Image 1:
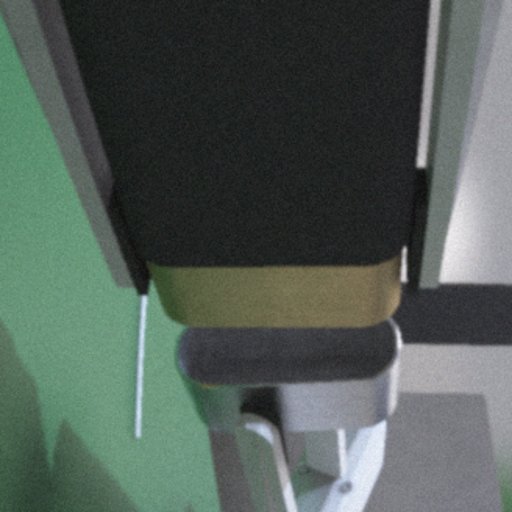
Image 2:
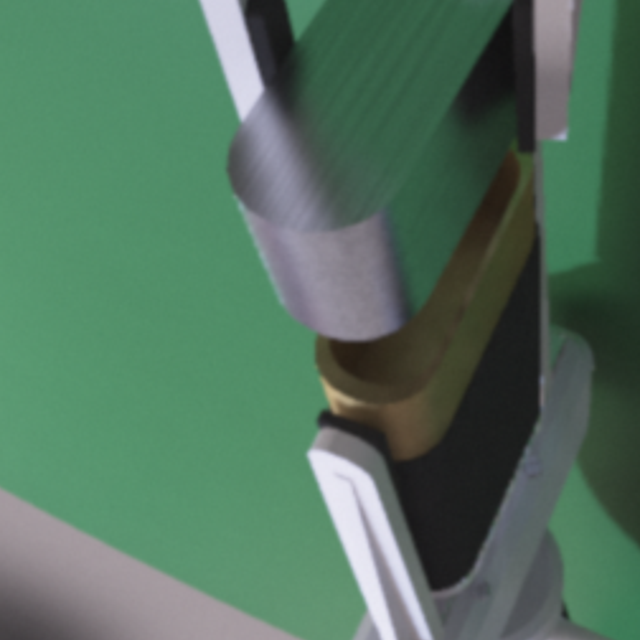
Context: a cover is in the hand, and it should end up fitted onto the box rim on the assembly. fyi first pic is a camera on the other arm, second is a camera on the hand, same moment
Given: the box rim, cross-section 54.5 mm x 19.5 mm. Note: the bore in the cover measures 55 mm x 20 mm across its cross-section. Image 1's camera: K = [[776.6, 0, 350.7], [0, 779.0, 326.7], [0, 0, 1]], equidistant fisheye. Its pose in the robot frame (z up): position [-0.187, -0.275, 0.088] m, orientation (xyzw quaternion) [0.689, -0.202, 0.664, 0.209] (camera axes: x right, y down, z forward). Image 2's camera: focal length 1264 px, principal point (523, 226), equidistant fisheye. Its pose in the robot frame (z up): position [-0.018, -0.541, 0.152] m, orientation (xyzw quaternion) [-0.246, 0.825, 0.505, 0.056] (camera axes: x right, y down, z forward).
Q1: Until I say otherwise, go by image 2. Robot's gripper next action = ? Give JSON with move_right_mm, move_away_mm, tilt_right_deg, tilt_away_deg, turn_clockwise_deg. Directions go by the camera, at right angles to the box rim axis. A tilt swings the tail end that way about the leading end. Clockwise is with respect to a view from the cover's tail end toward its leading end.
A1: {"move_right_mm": -0.1, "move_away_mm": 0.0, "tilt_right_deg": 2, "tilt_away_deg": 1, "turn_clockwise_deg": -2}
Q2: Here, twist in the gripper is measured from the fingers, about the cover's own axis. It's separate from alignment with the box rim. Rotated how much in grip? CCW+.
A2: -25°
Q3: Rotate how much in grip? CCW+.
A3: +25°
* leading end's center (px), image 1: (285, 345)
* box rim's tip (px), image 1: (278, 290)
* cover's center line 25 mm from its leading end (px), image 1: (294, 391)
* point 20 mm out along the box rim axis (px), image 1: (285, 338)
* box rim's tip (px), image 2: (427, 251)
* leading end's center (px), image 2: (415, 166)
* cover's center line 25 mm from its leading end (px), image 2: (393, 53)
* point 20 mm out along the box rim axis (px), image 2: (416, 178)
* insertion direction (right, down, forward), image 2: [0.01, 0.53, 0.85]
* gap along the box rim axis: 2.32 cm
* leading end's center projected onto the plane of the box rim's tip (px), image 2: (428, 251)
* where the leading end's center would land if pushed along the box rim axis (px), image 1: (278, 290)
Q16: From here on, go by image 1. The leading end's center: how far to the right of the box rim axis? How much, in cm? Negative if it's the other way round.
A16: -0.01
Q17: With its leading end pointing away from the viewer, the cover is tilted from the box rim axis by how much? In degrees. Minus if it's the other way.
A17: -1
